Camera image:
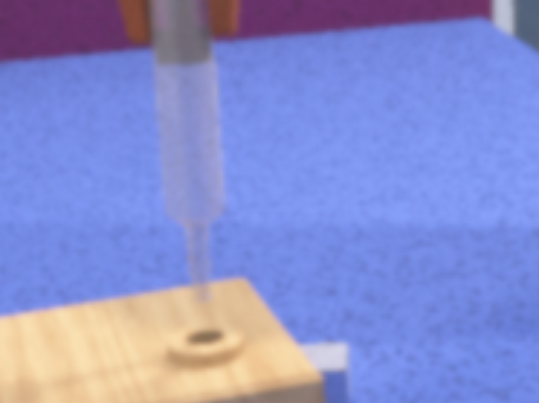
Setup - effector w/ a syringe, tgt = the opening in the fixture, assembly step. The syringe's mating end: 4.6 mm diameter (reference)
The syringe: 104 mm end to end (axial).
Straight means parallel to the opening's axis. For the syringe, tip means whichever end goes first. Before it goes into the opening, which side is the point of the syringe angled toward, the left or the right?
It's angled toward the left.
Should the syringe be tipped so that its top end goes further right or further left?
left
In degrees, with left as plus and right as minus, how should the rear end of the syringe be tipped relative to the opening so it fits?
+2°
